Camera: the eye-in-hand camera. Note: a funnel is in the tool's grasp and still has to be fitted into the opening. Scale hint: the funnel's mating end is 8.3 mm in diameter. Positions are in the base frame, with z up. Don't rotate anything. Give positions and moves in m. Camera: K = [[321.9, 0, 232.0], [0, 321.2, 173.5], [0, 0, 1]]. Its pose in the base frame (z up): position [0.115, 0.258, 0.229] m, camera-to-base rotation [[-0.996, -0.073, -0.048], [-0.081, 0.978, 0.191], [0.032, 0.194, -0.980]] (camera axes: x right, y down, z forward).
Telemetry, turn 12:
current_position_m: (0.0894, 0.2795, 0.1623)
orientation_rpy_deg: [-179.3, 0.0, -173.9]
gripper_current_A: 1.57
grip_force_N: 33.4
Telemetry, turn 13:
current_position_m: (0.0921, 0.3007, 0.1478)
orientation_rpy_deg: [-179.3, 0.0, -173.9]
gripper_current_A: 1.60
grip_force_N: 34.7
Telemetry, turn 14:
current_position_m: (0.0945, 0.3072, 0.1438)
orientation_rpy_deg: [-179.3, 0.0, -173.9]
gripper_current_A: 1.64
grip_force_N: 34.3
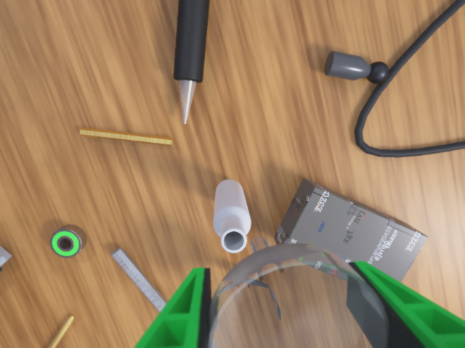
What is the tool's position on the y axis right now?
0.3072
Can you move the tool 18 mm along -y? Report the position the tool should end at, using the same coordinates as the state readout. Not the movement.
(0.0945, 0.2892, 0.1438)
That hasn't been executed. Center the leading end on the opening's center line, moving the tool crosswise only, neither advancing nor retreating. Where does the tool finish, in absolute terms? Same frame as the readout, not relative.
(0.1031, 0.3155, 0.1438)
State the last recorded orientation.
[-179.3, 0.0, -173.9]
